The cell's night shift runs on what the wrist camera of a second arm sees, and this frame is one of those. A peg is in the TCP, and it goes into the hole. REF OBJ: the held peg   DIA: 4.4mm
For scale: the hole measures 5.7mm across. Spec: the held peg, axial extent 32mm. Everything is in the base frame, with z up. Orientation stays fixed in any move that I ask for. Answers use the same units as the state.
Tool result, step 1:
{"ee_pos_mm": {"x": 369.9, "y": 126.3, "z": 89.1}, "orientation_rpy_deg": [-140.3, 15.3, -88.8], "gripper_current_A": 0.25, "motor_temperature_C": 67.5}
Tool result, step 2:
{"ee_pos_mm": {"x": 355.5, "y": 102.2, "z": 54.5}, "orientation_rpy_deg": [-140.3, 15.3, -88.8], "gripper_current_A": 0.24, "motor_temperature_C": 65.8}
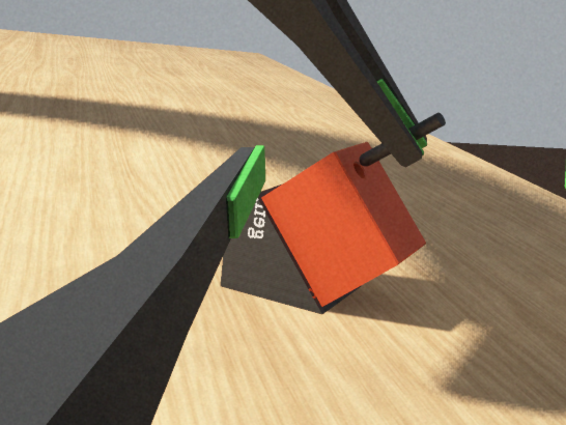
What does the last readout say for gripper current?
0.24 A
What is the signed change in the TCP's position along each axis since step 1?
{"x": -14.4, "y": -24.1, "z": -34.6}
